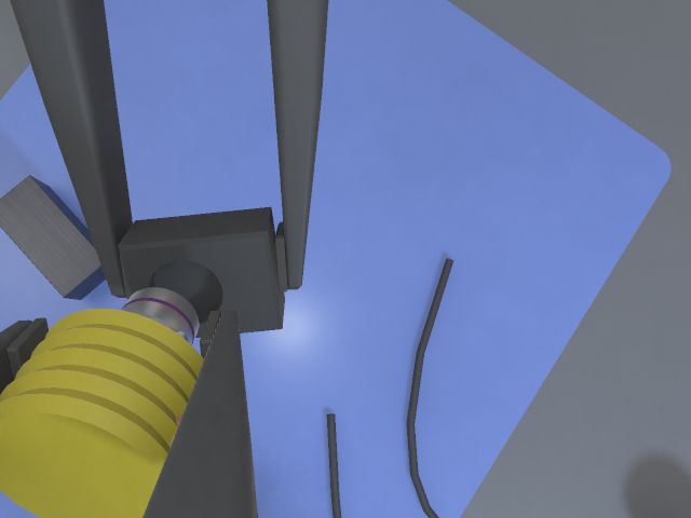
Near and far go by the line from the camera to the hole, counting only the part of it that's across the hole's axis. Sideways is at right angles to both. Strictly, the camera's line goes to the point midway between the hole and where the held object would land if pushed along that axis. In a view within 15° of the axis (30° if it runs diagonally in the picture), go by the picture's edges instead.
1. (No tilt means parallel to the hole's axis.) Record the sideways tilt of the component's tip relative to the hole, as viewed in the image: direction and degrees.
Right, 4.7°
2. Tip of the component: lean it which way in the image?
Left
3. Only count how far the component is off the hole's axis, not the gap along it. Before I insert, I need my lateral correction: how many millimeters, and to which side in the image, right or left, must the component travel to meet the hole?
2.8 mm, right
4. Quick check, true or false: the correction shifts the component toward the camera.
True
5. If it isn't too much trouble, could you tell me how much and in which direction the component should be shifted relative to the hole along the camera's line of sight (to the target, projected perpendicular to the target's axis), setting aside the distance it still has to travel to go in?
1.8 mm toward the camera
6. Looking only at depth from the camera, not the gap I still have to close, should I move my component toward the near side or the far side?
Toward the near side.
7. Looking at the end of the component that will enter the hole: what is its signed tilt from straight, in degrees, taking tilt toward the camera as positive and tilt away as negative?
13.2°
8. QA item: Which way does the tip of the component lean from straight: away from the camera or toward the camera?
The tip leans 13.2° toward the camera.
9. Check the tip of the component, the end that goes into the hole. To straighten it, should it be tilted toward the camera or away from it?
Away from it
